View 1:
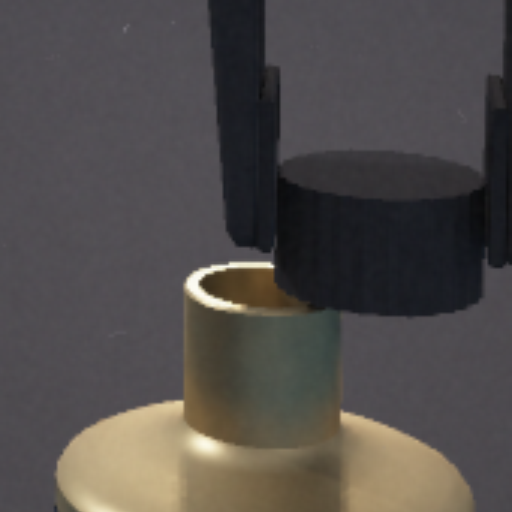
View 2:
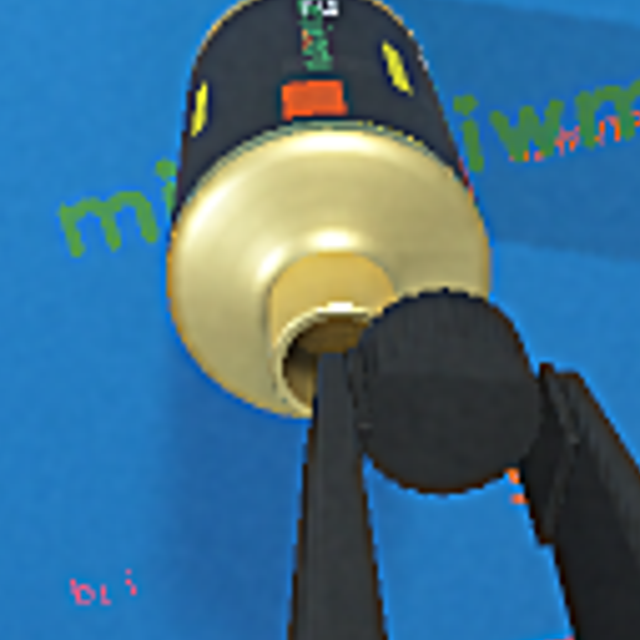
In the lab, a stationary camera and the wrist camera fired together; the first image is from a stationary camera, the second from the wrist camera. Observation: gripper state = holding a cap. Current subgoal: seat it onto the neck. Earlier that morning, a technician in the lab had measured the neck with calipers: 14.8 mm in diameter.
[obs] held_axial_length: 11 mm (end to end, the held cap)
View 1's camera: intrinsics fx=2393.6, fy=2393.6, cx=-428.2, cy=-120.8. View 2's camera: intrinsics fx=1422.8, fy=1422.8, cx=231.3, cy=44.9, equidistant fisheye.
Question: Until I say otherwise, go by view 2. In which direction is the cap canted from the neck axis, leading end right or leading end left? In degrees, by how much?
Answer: 0.5° left
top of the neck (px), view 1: (262, 286)
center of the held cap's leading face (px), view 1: (377, 286)
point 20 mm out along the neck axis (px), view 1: (265, 85)
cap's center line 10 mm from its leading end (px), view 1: (379, 184)
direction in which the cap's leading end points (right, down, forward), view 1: [0.02, 0.99, 0.13]
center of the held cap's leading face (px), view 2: (437, 367)
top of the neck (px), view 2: (338, 366)
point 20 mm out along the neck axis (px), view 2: (350, 472)
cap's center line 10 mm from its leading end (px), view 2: (449, 413)
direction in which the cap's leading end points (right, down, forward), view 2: [0.01, -0.27, 0.96]
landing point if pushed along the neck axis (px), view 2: (436, 364)
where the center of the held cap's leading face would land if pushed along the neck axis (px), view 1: (377, 290)

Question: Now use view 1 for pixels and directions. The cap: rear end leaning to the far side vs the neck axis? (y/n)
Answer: yes

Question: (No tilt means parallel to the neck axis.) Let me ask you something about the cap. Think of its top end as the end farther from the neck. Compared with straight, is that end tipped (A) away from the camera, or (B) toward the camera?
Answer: A
